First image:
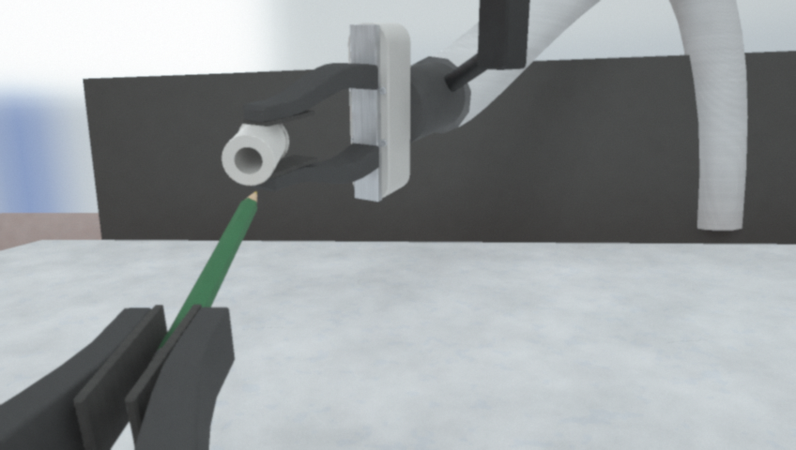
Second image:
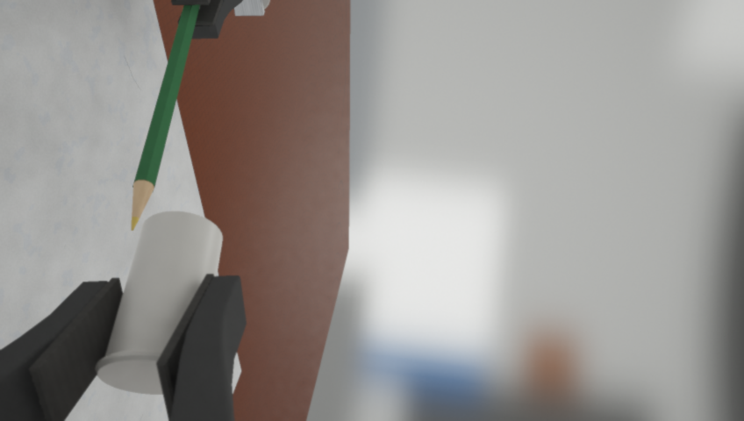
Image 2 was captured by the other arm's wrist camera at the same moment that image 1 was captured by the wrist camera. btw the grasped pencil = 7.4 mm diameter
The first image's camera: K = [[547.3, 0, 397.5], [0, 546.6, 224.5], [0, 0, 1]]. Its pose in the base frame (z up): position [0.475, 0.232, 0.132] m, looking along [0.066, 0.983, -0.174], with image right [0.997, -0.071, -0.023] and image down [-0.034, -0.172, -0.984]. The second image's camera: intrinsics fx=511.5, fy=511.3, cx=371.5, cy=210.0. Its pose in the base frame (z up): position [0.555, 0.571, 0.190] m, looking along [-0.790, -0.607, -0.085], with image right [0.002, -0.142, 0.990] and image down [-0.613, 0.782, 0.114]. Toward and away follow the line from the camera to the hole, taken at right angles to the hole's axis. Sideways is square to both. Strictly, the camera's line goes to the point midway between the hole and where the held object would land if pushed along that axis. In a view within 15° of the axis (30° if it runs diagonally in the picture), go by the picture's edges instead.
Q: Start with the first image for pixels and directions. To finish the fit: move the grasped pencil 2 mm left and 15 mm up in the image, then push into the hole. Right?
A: Yes. It's already straight, so go ahead.
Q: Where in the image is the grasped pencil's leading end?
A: [256, 192]
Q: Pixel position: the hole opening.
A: [248, 160]
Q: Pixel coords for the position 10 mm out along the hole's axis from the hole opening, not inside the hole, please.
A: [244, 166]
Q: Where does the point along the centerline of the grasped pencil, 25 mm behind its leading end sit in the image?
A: [246, 211]
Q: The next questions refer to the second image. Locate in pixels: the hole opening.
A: [183, 233]
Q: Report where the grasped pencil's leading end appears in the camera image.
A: [132, 230]
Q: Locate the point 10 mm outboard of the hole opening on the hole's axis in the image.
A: [188, 208]
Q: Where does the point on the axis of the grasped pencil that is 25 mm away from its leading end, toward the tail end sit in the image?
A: [148, 170]
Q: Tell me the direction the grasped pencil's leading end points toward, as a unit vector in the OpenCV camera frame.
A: [0.07, 0.79, -0.61]
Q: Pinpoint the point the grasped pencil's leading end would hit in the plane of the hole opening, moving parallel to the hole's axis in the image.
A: [131, 231]
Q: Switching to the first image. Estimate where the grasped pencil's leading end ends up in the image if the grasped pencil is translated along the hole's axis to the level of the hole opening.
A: [256, 192]
